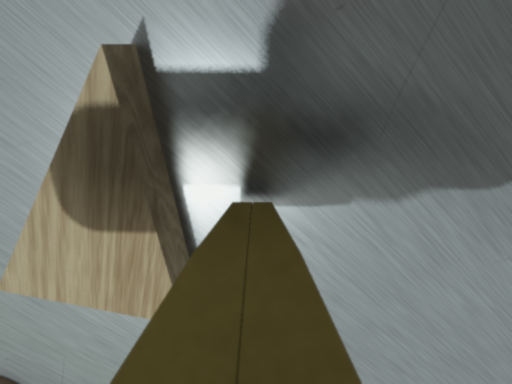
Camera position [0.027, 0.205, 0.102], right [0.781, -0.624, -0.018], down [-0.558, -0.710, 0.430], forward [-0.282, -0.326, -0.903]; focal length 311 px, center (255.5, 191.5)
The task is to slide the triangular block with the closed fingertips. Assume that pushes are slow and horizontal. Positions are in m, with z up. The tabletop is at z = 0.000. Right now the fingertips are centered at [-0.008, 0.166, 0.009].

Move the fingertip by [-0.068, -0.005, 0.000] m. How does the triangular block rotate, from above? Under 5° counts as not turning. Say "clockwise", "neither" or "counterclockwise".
clockwise
